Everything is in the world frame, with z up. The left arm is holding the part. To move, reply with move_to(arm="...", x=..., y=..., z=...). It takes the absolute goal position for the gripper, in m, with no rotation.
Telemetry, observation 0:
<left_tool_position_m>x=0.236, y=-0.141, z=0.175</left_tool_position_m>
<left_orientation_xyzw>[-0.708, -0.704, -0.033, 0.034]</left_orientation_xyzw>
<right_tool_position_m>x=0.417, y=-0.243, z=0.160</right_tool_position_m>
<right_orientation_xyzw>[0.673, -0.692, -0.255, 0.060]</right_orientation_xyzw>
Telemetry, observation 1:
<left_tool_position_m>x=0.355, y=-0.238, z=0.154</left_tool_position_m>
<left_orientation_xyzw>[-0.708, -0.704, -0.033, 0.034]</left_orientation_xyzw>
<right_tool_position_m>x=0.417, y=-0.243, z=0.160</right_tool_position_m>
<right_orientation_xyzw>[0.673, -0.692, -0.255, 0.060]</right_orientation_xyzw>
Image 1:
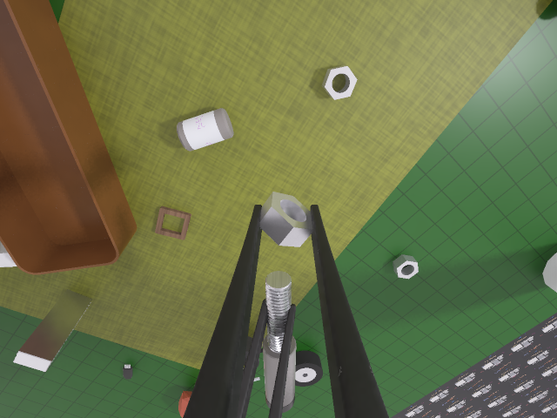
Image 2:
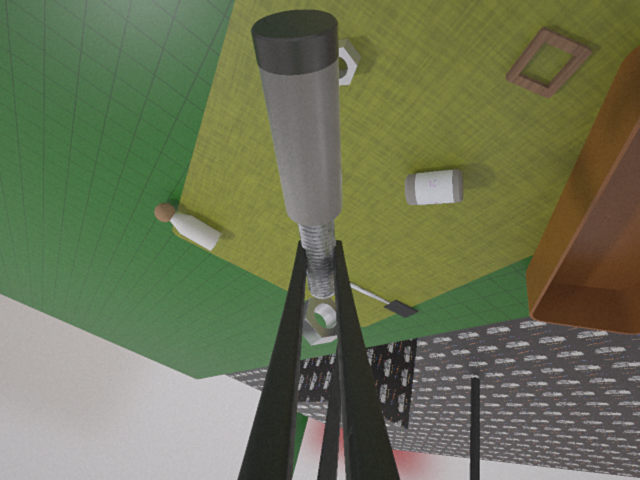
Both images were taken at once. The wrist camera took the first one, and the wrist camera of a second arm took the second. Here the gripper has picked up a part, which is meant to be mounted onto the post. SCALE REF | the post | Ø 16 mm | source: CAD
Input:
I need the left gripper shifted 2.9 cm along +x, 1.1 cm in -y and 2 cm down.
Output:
move_to(arm="left", x=0.384, y=-0.249, z=0.134)
